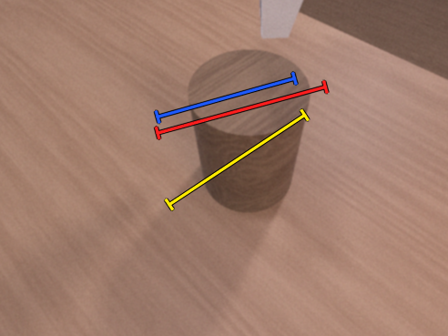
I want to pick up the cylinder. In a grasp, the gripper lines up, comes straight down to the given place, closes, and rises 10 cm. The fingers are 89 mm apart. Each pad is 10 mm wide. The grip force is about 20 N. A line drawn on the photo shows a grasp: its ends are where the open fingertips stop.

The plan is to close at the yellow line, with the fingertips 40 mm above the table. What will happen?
It's held firmly, and lifts cleanly.
